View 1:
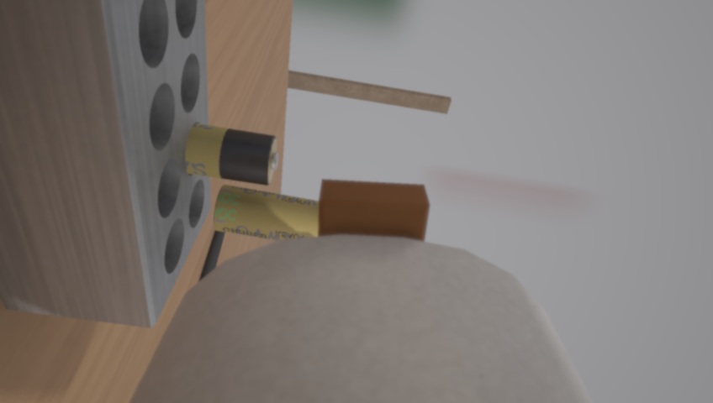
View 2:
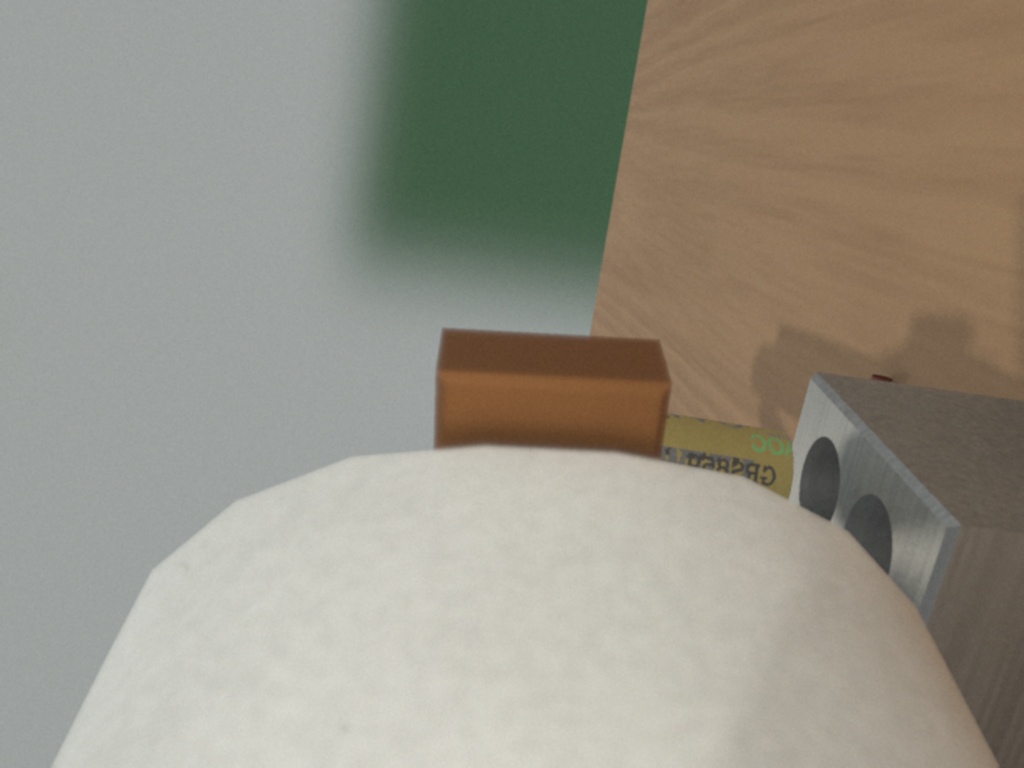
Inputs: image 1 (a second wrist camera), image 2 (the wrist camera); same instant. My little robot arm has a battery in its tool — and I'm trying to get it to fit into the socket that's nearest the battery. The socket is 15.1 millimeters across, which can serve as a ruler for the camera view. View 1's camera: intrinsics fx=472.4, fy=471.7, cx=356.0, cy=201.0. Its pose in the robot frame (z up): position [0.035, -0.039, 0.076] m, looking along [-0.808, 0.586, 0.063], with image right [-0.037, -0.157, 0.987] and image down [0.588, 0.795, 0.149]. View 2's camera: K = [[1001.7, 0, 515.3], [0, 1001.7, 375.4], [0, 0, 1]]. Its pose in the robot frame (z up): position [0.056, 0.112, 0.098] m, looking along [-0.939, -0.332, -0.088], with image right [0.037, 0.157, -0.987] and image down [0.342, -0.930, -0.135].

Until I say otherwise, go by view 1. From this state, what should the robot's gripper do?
It's lined up and straight, so slide it straight in.
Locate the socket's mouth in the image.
[197, 203]
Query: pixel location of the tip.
[219, 207]
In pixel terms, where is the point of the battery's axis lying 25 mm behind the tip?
[300, 221]
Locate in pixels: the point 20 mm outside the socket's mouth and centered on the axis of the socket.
[262, 213]
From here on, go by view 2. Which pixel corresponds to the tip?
[776, 478]
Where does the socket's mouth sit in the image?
[818, 485]
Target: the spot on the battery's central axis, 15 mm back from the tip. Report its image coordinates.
[680, 463]
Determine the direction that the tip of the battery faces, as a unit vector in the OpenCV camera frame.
[0.98, 0.16, 0.10]
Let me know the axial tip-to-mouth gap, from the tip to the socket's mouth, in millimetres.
7 mm
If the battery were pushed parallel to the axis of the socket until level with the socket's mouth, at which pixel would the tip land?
[818, 484]
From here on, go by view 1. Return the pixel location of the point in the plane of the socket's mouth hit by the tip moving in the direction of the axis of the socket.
[197, 203]
